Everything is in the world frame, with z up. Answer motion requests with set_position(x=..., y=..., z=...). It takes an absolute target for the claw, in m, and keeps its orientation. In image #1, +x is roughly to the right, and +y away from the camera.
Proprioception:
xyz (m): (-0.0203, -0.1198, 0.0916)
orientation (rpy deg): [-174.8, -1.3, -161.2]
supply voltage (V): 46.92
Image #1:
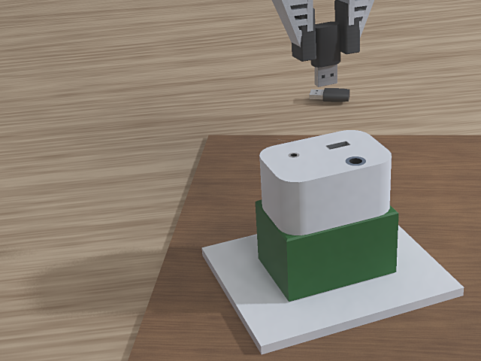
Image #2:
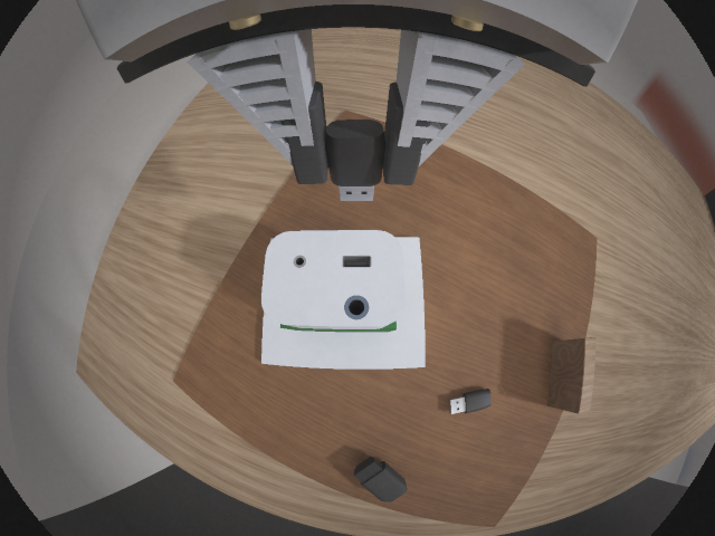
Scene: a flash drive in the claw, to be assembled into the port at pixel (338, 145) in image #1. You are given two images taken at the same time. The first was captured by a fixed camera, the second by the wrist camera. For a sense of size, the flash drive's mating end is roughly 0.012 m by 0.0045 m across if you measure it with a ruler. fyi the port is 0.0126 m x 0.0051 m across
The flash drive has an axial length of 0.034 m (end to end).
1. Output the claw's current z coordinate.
0.0916 m

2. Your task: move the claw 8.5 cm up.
set_position(x=-0.0203, y=-0.1198, z=0.1766)
